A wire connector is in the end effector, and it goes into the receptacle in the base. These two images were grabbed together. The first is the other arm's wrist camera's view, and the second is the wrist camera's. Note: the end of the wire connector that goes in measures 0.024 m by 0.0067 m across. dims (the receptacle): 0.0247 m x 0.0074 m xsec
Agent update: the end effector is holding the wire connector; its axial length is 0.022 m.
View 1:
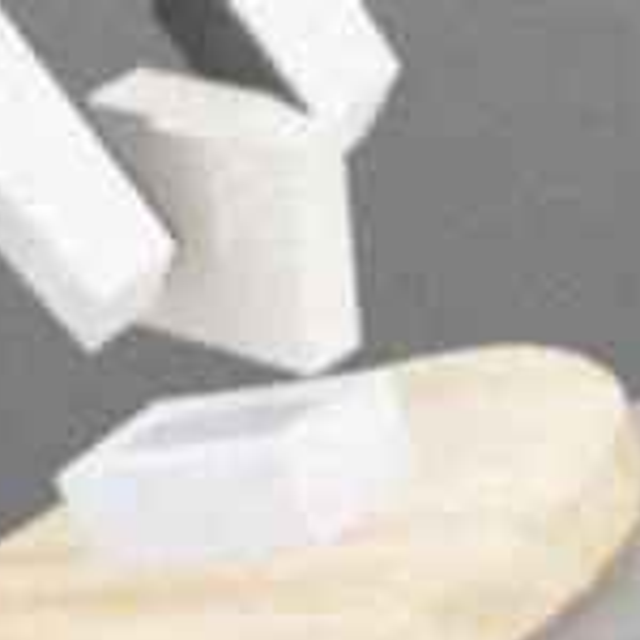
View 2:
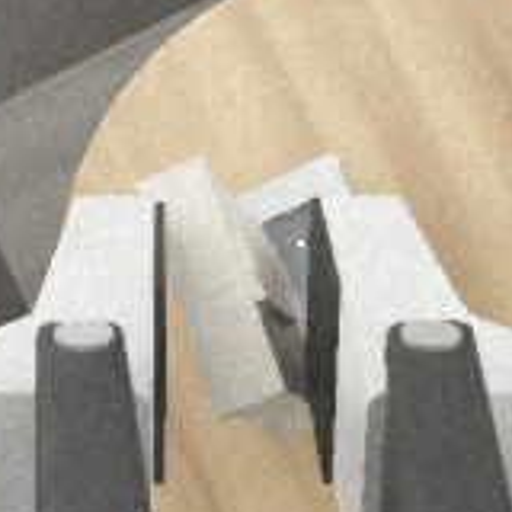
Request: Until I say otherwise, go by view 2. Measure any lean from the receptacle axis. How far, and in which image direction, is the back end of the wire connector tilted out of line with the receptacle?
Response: 10.2° to the left
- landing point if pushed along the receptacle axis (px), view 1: (265, 391)
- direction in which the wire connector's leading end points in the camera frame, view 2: [0.34, 0.28, 0.90]

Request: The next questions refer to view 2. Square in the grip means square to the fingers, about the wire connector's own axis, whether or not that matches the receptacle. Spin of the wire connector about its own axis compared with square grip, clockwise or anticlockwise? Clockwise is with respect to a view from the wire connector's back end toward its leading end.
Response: anticlockwise
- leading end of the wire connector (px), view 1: (241, 333)
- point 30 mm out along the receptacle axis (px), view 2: (310, 329)
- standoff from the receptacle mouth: 0.60 cm

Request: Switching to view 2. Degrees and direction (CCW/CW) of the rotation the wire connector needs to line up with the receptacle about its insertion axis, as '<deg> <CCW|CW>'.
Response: 2.0 CCW

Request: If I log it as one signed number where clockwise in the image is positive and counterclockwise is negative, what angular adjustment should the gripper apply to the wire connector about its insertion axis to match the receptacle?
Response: -2.0°
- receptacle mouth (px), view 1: (214, 426)
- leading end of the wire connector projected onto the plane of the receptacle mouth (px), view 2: (275, 327)
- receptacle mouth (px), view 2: (332, 310)
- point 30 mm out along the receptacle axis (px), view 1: (85, 120)
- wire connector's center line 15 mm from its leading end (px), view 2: (228, 298)
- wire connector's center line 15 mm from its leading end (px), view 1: (223, 178)

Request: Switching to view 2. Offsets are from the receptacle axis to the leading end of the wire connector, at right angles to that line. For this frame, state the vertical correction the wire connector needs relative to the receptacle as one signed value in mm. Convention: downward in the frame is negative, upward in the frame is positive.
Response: +2.0 mm
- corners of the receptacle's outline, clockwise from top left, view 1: (106, 455), (155, 418), (329, 394), (278, 434)
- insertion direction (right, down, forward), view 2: [0.17, 0.00, 0.98]
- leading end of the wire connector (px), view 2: (270, 331)

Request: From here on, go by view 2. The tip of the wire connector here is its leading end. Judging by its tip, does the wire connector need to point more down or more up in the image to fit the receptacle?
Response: up

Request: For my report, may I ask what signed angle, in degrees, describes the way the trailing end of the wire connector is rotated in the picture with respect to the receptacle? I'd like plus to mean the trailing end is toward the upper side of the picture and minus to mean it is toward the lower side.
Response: +16.3°
